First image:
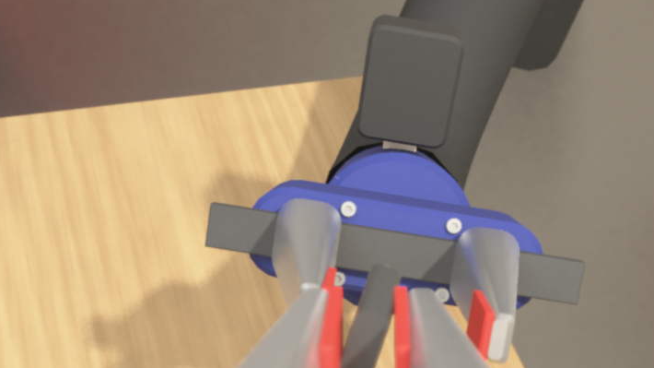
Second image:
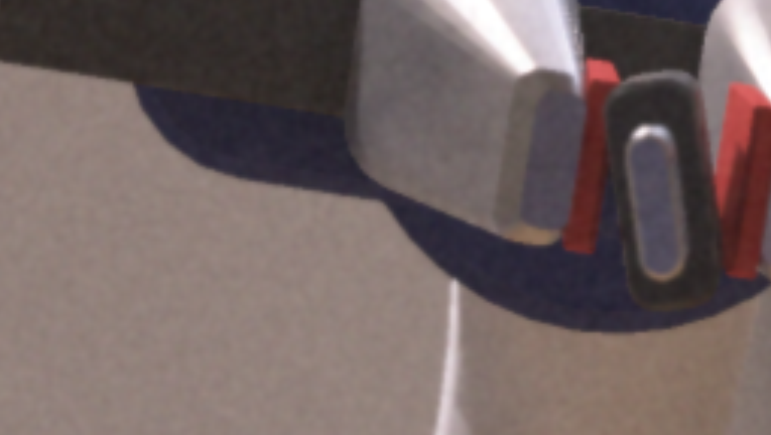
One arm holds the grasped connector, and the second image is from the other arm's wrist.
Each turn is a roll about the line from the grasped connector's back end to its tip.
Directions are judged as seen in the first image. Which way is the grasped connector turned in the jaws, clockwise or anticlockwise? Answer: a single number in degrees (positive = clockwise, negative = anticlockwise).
17
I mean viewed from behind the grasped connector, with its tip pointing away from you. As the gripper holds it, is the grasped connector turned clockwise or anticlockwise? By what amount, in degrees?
clockwise, 17°
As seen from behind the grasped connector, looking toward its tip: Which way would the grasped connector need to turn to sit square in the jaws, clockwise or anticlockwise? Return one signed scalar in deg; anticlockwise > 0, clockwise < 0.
17
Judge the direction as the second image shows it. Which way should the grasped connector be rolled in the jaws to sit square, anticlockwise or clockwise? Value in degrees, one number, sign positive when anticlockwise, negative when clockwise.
-17
